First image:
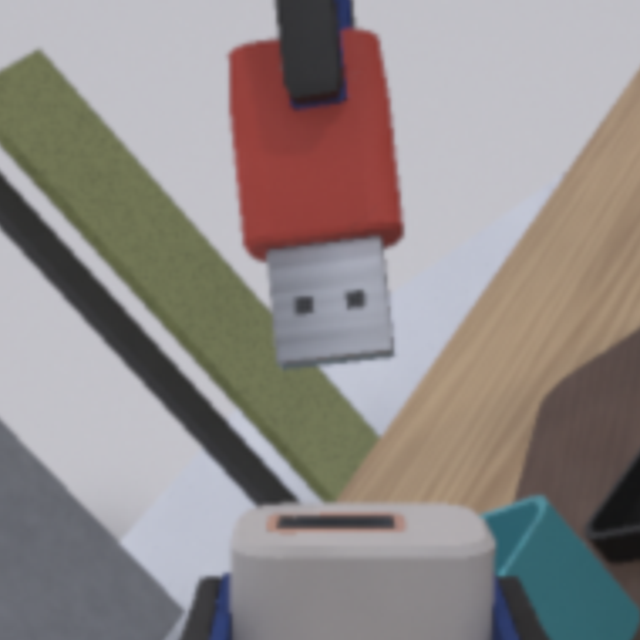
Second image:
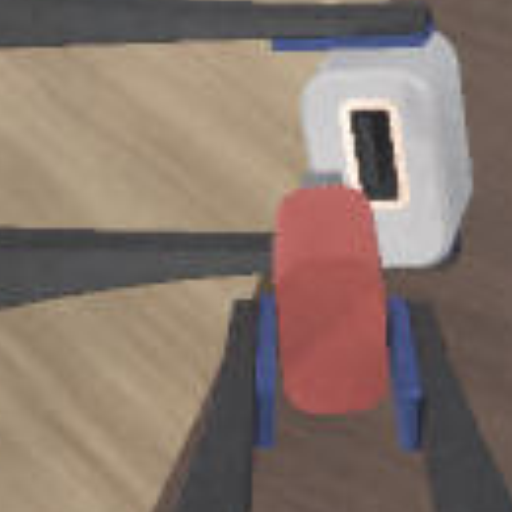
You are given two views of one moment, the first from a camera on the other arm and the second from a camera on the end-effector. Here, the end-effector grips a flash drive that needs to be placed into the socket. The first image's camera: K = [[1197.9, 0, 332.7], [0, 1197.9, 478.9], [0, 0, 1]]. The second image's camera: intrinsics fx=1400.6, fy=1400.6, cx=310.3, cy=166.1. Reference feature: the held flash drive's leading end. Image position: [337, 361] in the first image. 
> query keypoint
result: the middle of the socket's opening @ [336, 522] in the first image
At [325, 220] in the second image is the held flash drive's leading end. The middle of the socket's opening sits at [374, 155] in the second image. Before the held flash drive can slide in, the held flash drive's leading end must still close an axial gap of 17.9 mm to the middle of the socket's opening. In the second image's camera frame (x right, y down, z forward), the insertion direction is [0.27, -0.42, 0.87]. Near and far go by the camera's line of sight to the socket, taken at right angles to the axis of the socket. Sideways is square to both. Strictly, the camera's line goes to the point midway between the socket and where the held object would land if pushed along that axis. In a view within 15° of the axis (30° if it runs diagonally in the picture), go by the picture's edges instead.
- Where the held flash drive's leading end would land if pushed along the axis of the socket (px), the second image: [361, 156]
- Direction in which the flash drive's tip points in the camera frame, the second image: [-0.01, -0.30, 0.95]
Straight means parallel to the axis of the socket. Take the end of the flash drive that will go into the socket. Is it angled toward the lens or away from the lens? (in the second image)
Away from the lens
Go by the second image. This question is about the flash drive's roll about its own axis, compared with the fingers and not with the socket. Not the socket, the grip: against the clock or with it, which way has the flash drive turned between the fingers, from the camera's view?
against
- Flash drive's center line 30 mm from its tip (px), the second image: [332, 327]
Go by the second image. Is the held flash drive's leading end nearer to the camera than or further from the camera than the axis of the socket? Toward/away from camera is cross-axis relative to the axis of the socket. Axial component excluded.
Further
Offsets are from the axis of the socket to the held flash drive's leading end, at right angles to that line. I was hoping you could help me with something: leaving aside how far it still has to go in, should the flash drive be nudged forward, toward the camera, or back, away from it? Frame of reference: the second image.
forward
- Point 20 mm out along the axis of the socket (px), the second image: [334, 228]
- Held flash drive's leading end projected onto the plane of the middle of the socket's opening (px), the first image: [336, 527]
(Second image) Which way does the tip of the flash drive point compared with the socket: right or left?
Left
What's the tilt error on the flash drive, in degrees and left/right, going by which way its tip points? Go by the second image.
11° left
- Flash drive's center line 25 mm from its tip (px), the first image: [312, 123]
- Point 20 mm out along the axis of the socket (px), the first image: [336, 338]
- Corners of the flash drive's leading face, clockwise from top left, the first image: [276, 364], [394, 351], [395, 357], [281, 370]
